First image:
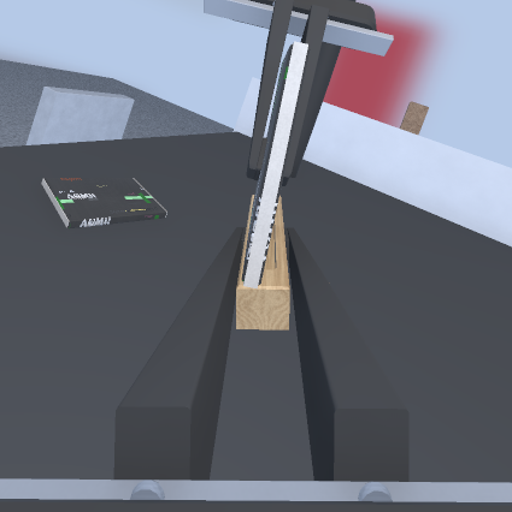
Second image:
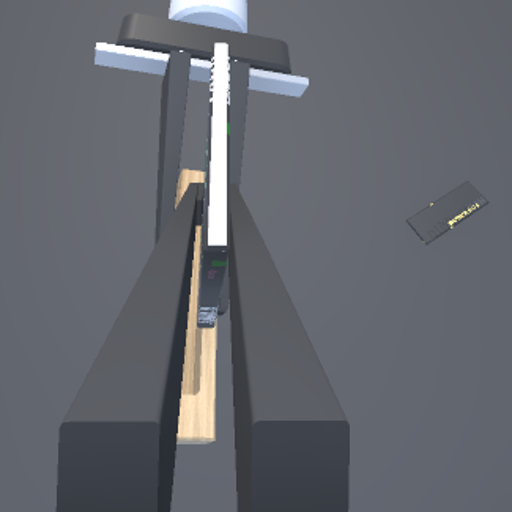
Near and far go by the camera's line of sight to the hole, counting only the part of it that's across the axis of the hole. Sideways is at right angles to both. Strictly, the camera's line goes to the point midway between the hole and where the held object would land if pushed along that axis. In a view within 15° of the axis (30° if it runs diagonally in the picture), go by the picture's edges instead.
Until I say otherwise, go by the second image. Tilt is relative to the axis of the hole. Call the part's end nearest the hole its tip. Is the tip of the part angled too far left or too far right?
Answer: Too far right
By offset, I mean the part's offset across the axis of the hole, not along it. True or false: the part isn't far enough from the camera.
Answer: False
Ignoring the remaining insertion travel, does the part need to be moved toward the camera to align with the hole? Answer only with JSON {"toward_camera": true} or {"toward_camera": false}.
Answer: {"toward_camera": true}
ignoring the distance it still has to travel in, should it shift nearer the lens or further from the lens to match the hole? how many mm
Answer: nearer the lens, 18.3 mm
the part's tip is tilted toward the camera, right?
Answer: no
